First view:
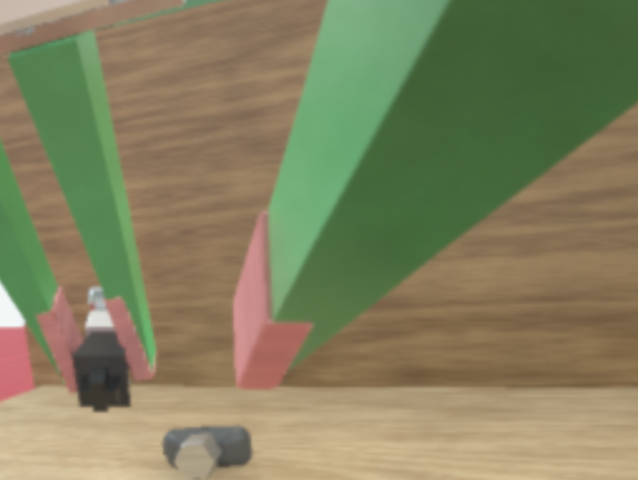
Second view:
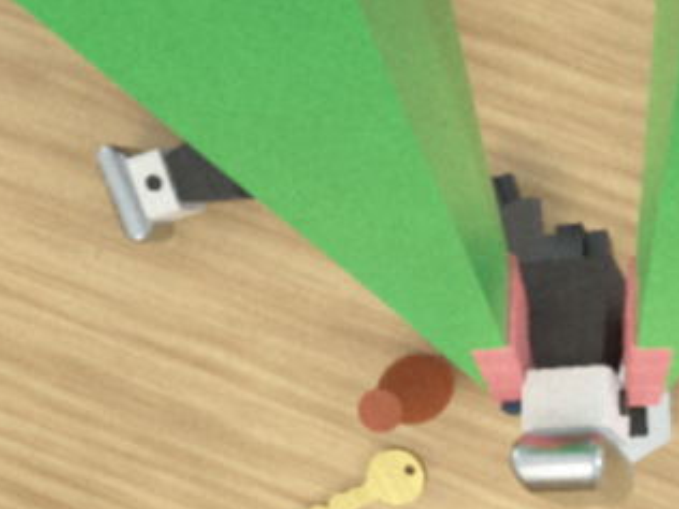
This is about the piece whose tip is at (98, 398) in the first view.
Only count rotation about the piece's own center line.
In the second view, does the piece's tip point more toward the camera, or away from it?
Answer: Away

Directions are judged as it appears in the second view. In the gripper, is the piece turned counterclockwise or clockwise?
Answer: Counterclockwise

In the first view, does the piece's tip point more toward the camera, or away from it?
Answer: Toward

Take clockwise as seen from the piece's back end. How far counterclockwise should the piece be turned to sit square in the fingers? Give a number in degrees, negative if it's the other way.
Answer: -12.4
